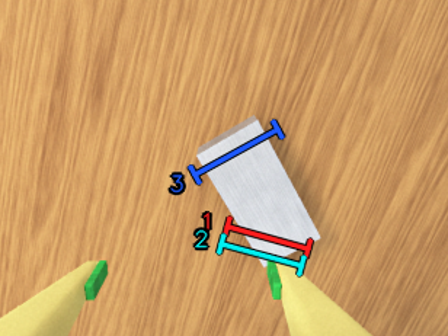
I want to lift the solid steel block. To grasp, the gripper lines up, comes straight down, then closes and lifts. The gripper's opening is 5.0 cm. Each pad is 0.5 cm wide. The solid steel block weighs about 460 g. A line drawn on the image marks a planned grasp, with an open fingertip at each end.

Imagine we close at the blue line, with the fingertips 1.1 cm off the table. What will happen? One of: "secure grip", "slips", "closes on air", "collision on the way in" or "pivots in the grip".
secure grip
